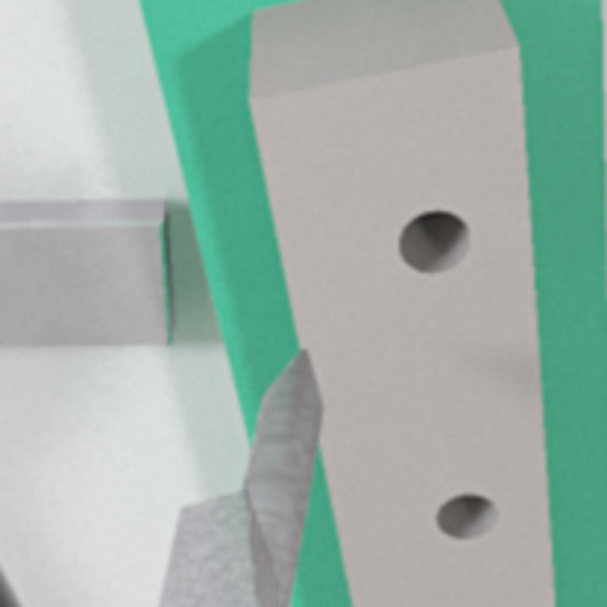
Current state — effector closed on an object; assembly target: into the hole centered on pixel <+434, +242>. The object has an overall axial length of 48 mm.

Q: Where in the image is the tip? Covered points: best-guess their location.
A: (304, 352)

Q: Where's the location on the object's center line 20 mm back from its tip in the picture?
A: (272, 508)

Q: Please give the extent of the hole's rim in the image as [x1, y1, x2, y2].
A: [398, 210, 471, 273]

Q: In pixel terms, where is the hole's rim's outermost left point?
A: (398, 247)

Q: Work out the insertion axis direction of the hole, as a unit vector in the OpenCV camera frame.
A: [0.08, -0.62, 0.78]

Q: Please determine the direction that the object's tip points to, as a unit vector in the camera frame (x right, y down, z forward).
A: [0.21, -0.64, 0.74]

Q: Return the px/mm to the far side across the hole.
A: 9.9

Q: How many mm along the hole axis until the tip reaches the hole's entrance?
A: 8.5 mm

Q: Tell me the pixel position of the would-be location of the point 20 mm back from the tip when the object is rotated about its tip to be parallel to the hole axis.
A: (309, 502)

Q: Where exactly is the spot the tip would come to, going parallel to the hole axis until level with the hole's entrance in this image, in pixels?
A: (302, 301)

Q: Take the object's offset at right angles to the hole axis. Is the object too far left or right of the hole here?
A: left

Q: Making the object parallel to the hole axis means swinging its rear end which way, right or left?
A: right

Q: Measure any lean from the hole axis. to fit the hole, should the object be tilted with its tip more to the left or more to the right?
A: left

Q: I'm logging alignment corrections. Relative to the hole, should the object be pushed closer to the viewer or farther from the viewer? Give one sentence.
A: It should be pushed closer to the viewer.

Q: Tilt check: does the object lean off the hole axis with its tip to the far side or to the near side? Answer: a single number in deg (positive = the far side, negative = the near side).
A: -1

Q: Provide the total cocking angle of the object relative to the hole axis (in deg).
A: 8°
